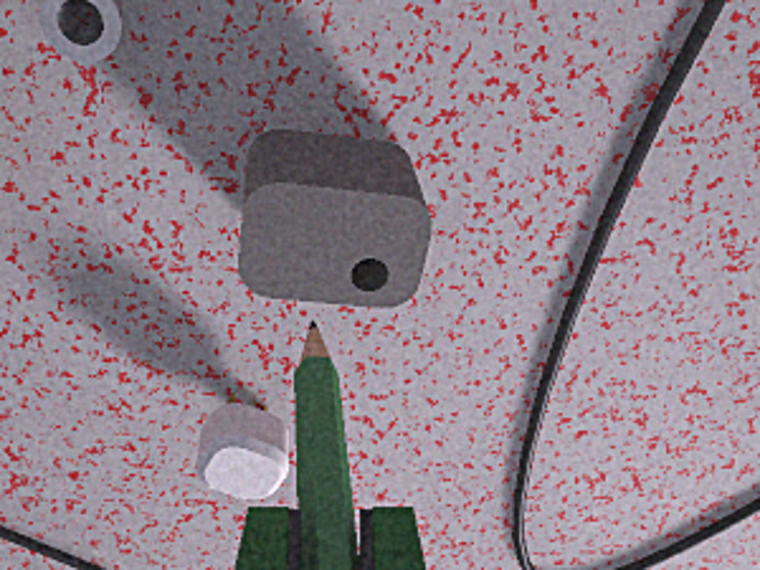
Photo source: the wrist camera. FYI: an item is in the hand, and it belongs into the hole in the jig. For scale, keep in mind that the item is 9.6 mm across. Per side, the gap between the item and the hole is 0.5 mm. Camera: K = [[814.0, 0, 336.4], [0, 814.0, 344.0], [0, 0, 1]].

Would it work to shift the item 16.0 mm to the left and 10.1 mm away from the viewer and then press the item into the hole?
No. That move goes the wrong way. Swing the item's rear end 5° away from the viewer, pivoting on its leading end. Move the item 16.0 mm to the right and 10.1 mm away from the viewer. Then push it straight in.
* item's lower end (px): [312, 321]
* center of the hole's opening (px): [369, 275]
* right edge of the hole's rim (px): [388, 273]
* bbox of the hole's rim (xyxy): [350, 258, 388, 291]
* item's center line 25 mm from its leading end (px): [316, 378]
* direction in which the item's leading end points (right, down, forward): [-0.06, -0.50, 0.86]
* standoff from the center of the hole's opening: 35.6 mm
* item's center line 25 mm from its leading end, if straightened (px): [316, 386]
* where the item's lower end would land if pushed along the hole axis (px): [308, 250]
